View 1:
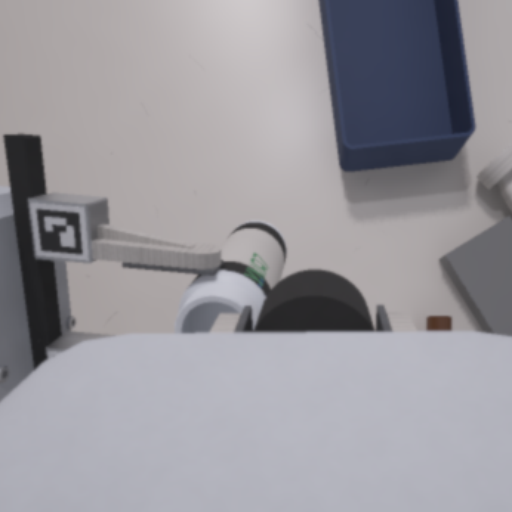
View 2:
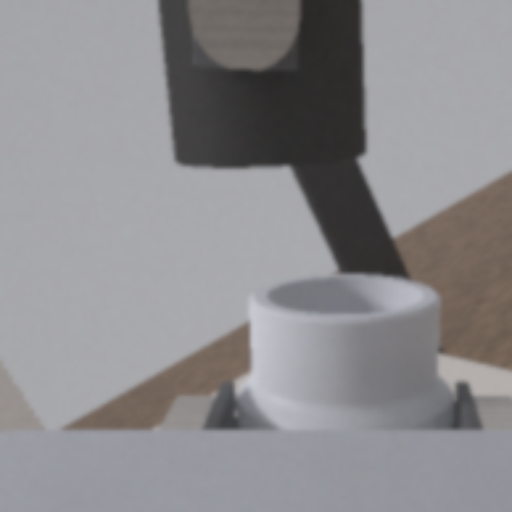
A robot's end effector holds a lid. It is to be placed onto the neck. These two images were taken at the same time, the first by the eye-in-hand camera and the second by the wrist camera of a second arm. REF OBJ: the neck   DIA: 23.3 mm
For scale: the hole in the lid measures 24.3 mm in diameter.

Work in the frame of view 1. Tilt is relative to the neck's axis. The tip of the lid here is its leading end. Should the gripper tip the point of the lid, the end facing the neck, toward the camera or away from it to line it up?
Toward the camera
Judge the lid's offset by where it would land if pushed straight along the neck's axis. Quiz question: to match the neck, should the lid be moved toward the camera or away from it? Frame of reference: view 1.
Away from it
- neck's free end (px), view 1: [215, 333]
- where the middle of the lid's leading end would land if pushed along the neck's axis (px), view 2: [274, 251]
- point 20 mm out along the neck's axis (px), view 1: [199, 365]
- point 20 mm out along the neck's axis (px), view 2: [344, 122]
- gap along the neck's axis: 13.5 mm
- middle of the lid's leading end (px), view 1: [314, 322]
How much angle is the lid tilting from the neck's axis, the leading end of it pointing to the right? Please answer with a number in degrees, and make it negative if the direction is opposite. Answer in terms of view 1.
0
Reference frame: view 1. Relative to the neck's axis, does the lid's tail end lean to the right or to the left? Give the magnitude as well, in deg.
0°
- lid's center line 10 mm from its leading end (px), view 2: [266, 84]
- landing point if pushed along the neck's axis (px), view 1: [315, 304]
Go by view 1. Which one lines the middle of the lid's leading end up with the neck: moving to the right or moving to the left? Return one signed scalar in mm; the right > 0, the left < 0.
-24.3
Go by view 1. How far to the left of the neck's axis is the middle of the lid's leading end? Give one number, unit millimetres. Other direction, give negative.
-24.3
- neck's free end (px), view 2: [345, 294]
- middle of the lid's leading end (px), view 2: [271, 157]
